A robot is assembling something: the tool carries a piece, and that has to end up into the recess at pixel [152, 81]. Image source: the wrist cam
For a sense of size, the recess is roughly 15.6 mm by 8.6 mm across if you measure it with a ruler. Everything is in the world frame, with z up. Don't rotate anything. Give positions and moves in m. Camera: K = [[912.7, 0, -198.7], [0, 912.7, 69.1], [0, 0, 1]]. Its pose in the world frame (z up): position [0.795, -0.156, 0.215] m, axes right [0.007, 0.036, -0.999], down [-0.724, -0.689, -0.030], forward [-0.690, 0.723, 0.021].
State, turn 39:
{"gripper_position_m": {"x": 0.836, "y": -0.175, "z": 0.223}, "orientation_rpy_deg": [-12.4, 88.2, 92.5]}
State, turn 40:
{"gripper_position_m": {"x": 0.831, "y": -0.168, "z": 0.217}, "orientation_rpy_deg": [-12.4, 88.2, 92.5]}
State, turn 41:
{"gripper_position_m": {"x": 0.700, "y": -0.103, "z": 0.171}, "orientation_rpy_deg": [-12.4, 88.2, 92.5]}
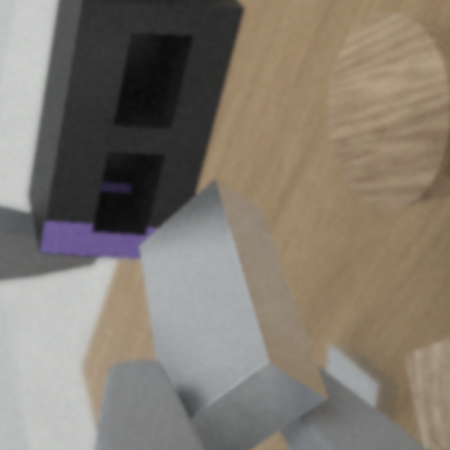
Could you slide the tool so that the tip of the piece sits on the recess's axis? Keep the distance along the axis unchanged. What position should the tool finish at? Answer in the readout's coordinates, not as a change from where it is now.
{"x": 0.711, "y": -0.100, "z": 0.175}
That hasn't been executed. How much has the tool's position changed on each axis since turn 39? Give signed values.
{"x": -0.136, "y": 0.072, "z": -0.052}
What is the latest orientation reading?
[-12.4, 88.2, 92.5]
